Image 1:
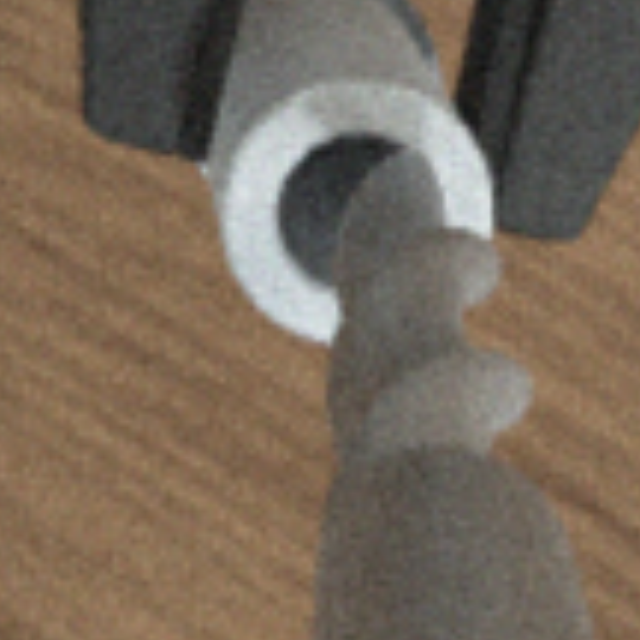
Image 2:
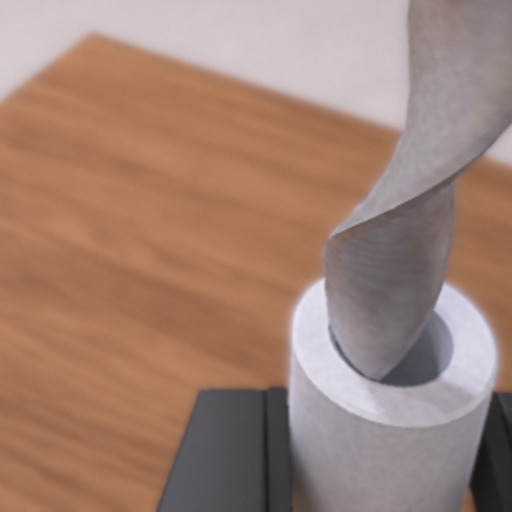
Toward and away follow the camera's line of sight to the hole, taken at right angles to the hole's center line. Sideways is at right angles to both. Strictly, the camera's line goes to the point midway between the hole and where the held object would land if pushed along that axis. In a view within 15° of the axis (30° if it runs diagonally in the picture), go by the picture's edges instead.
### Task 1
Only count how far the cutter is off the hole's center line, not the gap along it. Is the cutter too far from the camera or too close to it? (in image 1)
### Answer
Too far from the camera, by 2 mm.

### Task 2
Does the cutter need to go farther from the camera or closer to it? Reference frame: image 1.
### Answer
Closer to the camera, by 2 mm.

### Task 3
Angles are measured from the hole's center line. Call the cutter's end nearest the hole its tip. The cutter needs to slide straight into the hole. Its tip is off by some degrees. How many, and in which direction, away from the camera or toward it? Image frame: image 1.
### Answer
10 degrees, away from the camera.

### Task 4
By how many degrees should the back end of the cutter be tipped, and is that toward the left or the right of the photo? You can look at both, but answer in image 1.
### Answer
5°, toward the right.

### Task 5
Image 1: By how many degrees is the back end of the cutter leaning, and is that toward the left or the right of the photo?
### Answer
5°, toward the left.

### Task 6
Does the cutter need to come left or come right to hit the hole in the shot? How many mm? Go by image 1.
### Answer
Left, 3 mm
